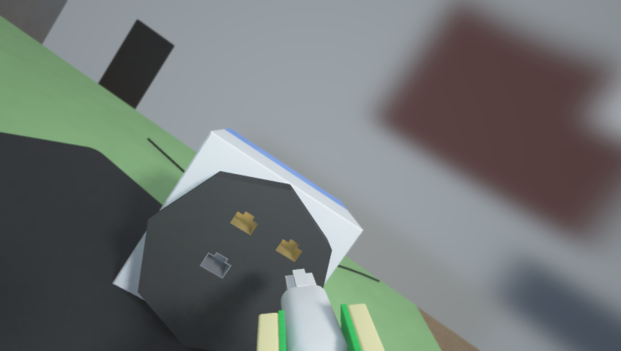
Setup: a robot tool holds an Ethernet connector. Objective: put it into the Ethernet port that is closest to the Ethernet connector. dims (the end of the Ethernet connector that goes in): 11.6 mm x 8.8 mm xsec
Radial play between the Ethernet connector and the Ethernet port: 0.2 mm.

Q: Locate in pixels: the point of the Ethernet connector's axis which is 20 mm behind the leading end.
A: [305, 305]

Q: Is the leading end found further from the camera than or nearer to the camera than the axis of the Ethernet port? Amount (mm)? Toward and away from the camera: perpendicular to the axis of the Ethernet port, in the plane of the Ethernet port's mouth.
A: 2.3 mm further

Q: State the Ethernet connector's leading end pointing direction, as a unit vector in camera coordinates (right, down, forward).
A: [-0.16, -0.14, 0.98]

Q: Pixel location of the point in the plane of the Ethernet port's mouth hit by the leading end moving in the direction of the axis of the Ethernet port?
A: [295, 254]

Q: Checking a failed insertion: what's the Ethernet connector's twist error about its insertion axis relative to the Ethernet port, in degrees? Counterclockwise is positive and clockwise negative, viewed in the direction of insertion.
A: 37°

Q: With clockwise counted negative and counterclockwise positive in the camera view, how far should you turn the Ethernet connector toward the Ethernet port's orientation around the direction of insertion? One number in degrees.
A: -37°

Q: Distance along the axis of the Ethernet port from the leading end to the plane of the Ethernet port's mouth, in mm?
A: 29.2 mm

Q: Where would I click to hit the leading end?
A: [298, 281]

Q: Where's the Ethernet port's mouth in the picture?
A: [288, 250]

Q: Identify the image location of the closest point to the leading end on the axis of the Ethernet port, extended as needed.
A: [291, 277]

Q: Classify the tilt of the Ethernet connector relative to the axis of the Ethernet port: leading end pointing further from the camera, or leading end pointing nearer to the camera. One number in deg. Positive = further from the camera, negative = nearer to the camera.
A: 1

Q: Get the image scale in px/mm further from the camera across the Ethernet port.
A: 1.8

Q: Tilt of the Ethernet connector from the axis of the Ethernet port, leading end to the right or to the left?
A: left

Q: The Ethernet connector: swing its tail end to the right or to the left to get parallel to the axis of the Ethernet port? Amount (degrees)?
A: 4 degrees left
